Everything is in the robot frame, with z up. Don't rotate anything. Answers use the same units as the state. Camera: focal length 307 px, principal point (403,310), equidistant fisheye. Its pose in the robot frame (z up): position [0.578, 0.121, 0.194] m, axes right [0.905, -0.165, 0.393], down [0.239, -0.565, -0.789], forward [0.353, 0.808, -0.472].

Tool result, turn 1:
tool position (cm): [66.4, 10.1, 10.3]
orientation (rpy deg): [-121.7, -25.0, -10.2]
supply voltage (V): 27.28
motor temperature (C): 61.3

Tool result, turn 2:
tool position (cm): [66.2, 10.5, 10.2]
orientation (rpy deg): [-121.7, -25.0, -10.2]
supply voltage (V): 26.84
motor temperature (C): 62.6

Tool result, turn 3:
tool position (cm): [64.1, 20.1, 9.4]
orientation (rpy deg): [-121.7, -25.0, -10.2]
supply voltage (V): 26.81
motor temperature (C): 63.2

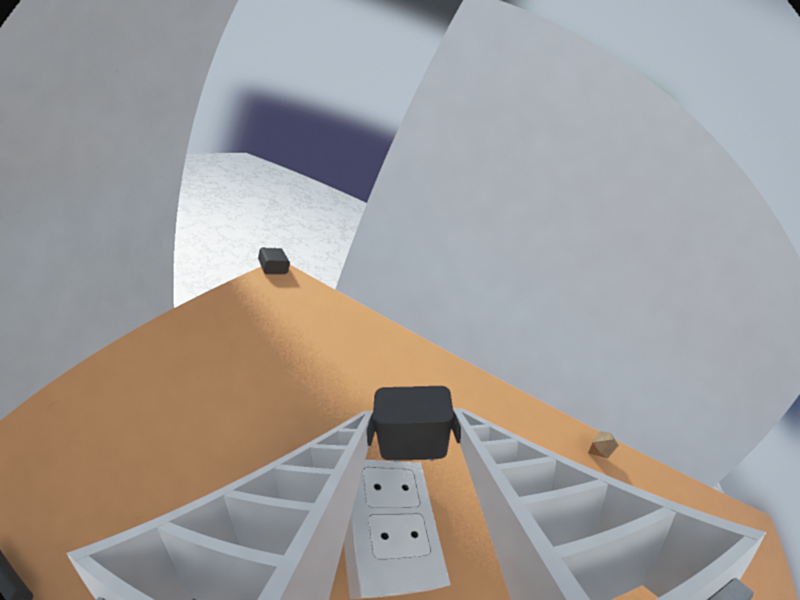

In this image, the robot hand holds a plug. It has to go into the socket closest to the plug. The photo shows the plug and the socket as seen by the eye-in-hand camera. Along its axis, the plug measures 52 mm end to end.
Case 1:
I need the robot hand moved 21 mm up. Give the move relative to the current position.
[0.0, 0.0, 2.1]
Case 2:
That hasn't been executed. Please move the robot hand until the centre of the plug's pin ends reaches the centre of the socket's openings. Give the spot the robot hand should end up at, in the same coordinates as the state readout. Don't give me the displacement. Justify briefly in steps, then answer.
Now at [64.1, 20.1, 9.4]
Move by [0.1, -0.2, -3.7]
x: 64.1 + 0.1 = 64.2
y: 20.1 - 0.2 = 19.9
z: 9.4 - 3.7 = 5.7
Final answer: [64.2, 19.9, 5.7]
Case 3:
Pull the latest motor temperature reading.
63.2 C
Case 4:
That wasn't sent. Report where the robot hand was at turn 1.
[66.4, 10.1, 10.3]
